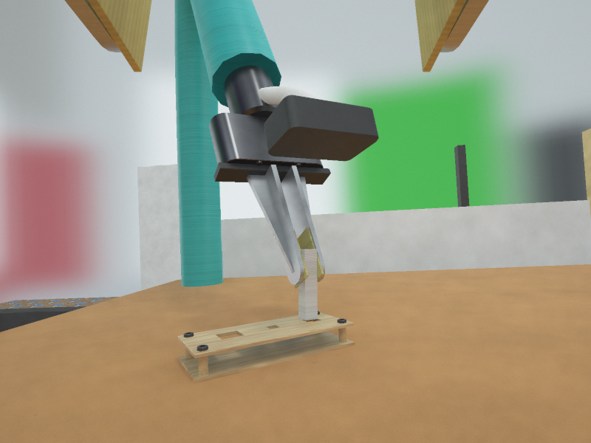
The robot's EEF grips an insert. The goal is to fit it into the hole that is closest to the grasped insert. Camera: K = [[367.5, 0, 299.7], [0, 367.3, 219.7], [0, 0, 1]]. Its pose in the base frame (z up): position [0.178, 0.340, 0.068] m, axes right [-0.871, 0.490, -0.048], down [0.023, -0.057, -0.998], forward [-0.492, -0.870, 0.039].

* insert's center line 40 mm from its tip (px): [307, 260]
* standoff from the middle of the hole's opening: 0.4 mm
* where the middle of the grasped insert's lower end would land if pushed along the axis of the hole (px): [308, 318]
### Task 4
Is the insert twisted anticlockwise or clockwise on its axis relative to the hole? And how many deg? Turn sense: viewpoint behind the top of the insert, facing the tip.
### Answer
Can't tell exactly from this view: probably between 13 degrees clockwise and 21 degrees anticlockwise. A closer look or another angle would help.
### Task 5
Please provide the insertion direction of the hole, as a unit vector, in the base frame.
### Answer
[0.00, 0.00, -1.00]
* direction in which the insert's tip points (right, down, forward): [0.01, 1.00, -0.05]
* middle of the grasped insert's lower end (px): [308, 318]
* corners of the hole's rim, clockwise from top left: [301, 319], [313, 317], [321, 320], [308, 322]
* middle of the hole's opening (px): [311, 319]
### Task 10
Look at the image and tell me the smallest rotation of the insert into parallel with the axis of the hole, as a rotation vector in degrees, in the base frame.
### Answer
[1, 2, 0]
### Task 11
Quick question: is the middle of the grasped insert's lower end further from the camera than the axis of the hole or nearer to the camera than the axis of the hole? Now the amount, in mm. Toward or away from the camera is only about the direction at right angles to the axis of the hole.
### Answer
Hard to tell from this view: somewhere between 6.0 mm nearer and 7.0 mm further. A closer look or another angle would help.
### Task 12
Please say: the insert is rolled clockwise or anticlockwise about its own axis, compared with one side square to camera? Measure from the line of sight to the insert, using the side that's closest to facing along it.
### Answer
anticlockwise
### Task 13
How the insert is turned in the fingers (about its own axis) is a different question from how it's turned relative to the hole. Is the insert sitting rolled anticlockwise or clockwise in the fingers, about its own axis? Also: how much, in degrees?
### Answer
Can't tell exactly from this view: probably between 20 degrees clockwise and 14 degrees anticlockwise. A closer look or another angle would help.
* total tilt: 2 degrees
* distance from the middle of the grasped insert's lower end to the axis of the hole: 4.4 mm
